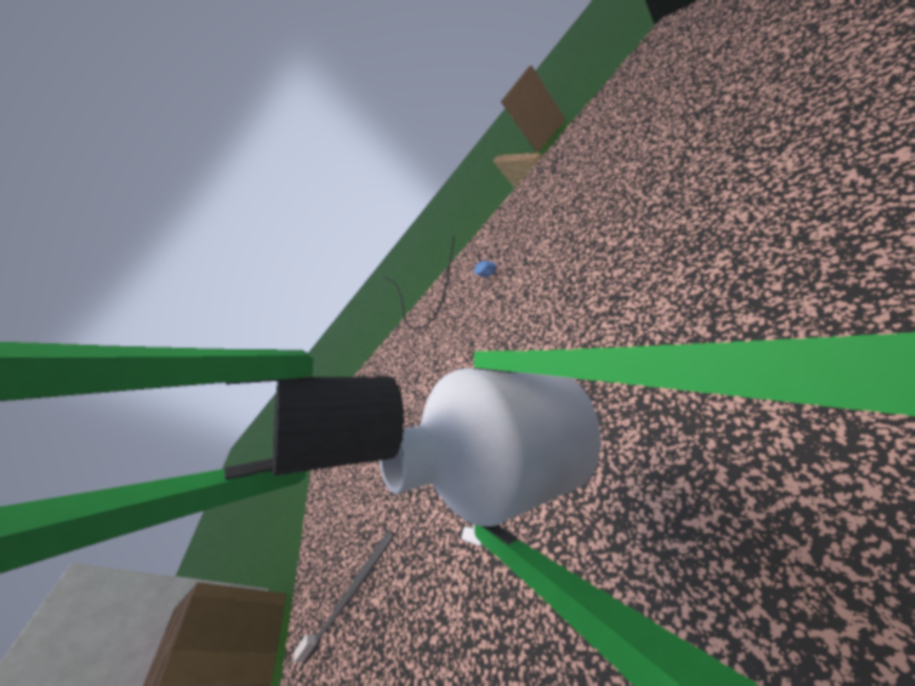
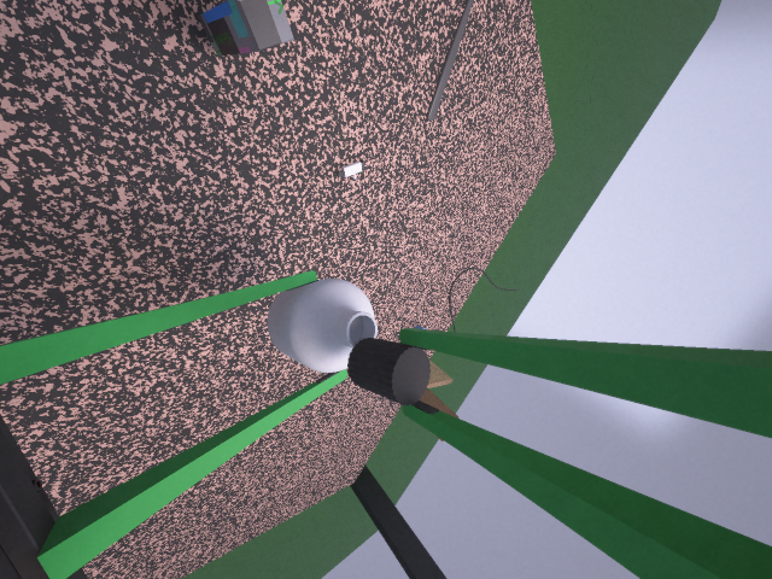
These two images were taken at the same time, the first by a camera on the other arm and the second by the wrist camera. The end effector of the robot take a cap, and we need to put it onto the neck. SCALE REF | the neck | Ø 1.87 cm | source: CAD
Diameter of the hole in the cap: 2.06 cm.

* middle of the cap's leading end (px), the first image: (389, 416)
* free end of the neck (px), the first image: (390, 462)
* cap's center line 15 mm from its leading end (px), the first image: (337, 420)
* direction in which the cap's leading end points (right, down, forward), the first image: [0.86, 0.04, 0.51]
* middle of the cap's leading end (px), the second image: (367, 361)
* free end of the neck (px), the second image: (362, 330)
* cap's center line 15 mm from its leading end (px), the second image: (388, 368)
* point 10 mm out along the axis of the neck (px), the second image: (373, 332)
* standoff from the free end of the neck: 1.9 mm
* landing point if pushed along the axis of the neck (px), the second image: (365, 361)
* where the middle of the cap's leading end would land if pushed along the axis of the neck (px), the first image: (395, 415)

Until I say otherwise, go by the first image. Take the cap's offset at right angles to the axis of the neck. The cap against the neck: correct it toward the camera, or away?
away

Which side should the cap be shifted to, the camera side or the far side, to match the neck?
The far side, 7.9 mm.

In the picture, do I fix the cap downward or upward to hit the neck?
Fix it downward in the picture.

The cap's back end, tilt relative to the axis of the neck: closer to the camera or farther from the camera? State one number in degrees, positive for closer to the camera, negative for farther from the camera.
-4

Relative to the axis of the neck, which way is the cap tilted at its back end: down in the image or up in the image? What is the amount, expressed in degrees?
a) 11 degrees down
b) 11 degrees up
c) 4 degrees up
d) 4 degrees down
c
